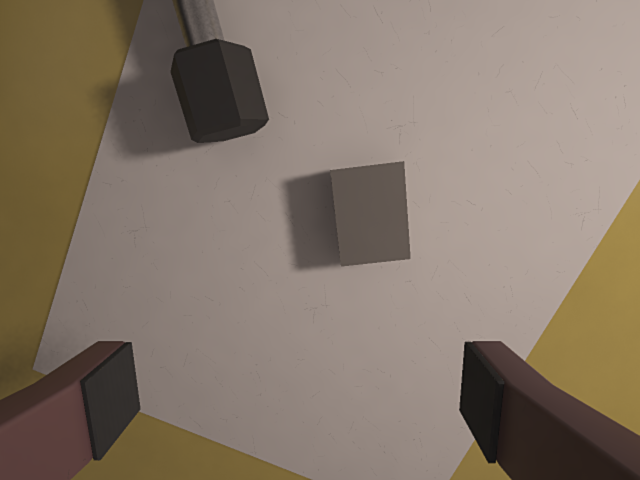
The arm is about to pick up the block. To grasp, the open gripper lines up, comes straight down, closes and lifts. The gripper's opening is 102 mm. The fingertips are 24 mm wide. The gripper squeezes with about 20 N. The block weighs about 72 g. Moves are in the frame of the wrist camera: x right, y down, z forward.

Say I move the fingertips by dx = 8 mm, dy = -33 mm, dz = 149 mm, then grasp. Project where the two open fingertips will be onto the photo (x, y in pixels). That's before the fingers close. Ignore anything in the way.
(254, 253) and (389, 253)

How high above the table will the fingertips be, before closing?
5 mm

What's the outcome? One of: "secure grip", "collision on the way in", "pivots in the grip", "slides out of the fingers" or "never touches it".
collision on the way in
